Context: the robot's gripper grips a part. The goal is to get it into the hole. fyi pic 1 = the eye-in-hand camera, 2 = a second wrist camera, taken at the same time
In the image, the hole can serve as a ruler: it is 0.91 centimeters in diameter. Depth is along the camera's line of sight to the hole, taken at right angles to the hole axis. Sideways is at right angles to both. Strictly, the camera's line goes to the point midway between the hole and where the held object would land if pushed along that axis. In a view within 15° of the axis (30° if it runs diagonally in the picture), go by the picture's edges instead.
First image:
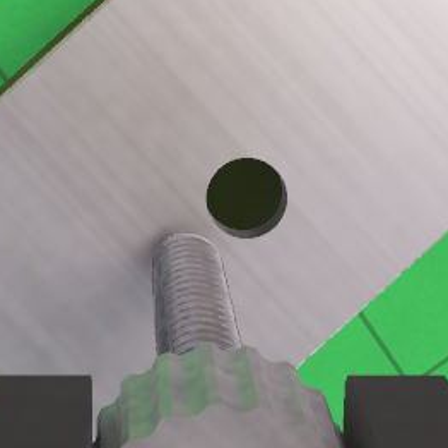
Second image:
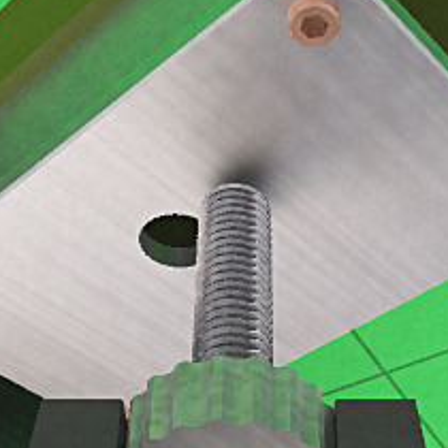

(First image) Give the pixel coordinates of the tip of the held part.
x=186, y=264
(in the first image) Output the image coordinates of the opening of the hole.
x=246, y=198
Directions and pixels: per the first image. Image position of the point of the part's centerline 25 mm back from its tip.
x=208, y=408
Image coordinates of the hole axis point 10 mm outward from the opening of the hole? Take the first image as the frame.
x=261, y=225
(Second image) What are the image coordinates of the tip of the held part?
x=235, y=211
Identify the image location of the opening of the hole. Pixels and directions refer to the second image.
x=177, y=241
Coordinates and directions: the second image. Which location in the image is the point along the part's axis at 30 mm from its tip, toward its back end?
x=231, y=418
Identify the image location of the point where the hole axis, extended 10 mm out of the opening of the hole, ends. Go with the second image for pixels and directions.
x=173, y=309
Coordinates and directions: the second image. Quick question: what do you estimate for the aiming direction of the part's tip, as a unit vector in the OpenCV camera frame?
[0.00, -0.77, 0.64]
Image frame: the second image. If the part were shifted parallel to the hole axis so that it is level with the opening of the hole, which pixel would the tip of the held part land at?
x=235, y=199
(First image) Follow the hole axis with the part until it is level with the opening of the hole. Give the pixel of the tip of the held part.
x=185, y=259
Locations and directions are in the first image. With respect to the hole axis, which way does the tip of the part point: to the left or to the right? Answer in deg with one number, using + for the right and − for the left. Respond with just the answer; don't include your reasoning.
3.1
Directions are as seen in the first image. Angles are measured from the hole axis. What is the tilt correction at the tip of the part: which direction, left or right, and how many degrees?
Left, 3.1°
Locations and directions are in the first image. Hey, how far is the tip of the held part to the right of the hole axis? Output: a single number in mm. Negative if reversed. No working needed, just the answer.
-8.7
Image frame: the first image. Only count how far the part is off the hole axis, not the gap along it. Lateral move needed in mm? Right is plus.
8.7 mm
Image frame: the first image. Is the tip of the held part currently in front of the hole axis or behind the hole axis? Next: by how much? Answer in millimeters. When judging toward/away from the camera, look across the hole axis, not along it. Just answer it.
behind, 4.0 mm
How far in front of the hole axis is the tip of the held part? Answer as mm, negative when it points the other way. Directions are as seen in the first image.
-4.0
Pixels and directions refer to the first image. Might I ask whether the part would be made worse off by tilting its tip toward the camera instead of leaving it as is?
Yes
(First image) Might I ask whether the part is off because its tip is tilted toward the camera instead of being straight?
Yes
